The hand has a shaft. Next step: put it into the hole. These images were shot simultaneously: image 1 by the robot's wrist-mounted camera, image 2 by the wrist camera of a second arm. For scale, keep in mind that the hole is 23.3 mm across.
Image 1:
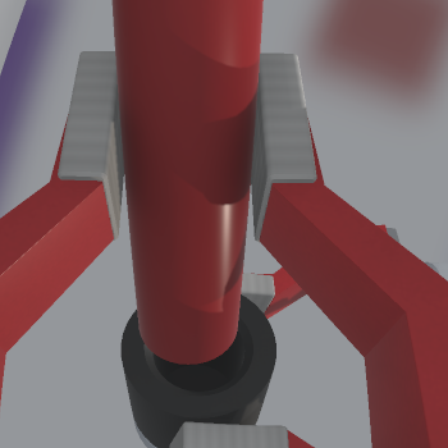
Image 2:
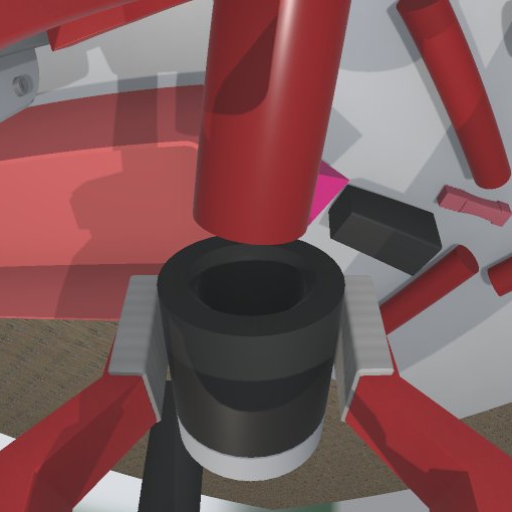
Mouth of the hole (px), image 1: [198, 346]
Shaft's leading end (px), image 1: [188, 323]
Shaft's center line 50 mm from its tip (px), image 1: [187, 152]
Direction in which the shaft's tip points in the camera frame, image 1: [0.00, 0.85, 0.52]
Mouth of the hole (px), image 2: [250, 275]
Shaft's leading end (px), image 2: [250, 217]
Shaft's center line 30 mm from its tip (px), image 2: [272, 65]
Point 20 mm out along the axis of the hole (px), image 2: [250, 185]
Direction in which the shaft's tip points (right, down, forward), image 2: [-0.13, 0.81, 0.57]
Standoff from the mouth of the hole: 12.1 mm
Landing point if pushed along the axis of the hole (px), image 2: [250, 268]
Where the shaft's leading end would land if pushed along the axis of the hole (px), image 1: [187, 347]
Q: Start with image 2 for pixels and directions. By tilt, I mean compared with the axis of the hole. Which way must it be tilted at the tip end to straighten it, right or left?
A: right
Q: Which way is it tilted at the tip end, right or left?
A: left
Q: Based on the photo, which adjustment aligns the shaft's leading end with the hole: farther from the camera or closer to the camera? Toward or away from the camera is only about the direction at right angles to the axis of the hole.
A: Closer
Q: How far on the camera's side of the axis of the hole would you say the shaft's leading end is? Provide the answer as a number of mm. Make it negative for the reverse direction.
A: -2.7
